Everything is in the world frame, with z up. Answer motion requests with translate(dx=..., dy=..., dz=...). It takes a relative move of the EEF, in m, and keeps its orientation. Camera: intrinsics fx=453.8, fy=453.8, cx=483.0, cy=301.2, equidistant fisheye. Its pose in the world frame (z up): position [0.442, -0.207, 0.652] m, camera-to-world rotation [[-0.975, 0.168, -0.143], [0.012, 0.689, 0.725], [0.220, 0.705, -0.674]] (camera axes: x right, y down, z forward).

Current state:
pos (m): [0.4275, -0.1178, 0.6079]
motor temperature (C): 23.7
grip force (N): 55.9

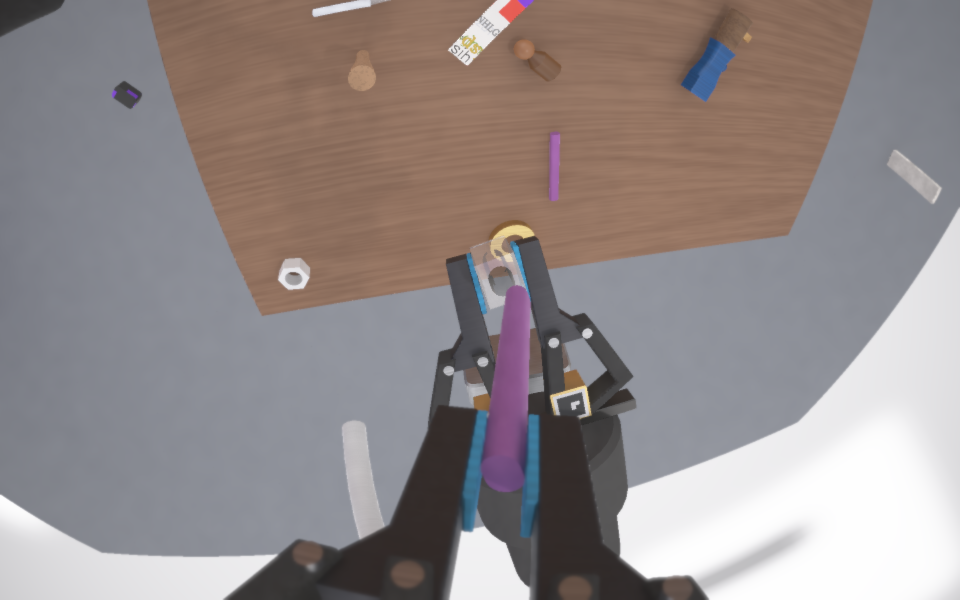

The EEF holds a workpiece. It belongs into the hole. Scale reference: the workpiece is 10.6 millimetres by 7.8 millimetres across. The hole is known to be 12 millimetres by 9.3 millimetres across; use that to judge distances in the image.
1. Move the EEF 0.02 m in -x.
translate(dx=-0.0200, dy=0.0000, dz=0.0000)
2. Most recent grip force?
55.9 N
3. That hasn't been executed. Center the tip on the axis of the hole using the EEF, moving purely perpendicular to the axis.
translate(dx=0.0039, dy=-0.0024, dz=-0.0016)
